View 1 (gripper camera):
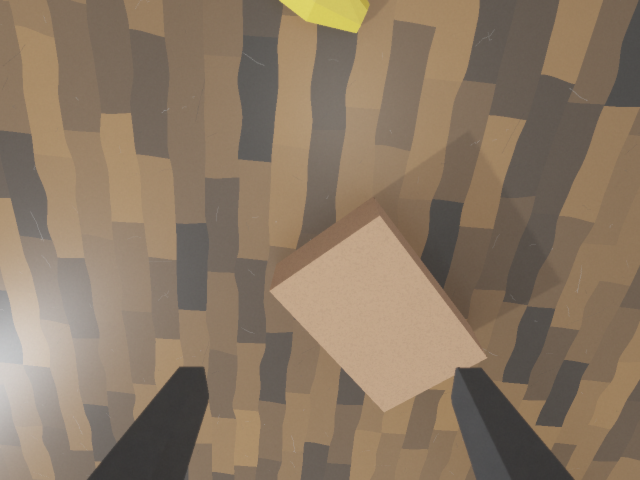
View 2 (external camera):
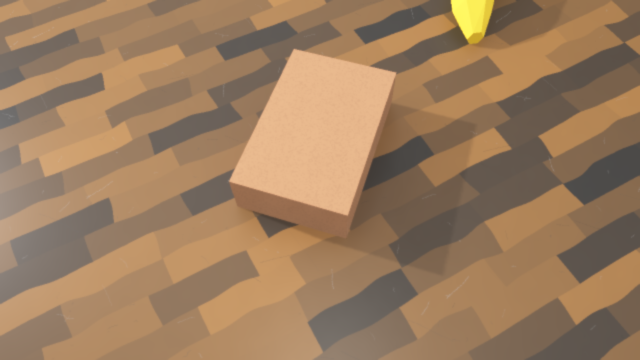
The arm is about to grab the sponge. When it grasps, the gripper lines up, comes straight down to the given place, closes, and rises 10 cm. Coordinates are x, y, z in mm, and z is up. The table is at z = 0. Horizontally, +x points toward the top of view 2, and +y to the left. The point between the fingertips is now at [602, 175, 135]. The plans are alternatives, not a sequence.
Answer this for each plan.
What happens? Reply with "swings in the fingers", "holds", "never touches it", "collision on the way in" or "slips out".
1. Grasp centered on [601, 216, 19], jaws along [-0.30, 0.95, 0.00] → slips out
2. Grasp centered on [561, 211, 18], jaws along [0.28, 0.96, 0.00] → collision on the way in
